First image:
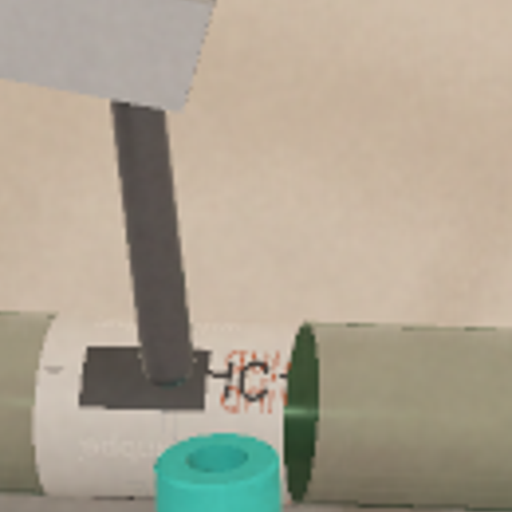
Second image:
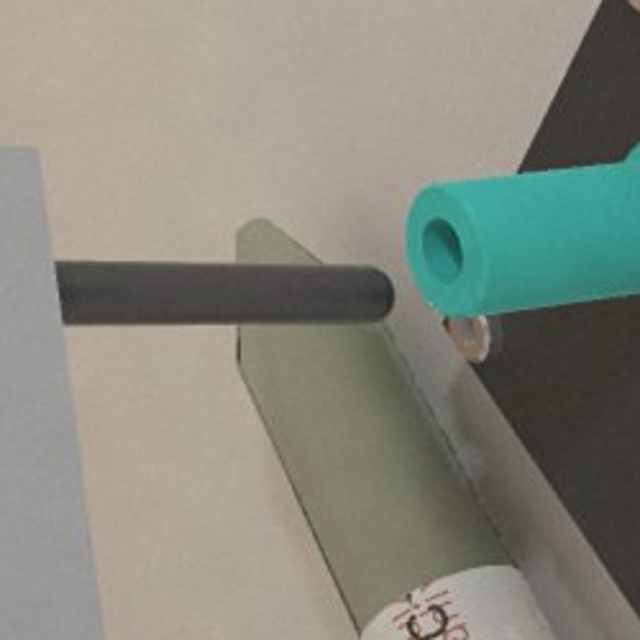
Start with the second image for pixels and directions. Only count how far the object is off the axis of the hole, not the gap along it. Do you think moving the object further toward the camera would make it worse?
Yes
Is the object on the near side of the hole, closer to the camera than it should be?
Yes
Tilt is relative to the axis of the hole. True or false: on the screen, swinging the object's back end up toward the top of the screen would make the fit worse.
True
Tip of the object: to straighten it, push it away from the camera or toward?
Toward
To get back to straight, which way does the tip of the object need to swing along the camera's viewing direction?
Toward the camera
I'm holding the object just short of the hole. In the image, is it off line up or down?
down
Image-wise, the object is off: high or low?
Low
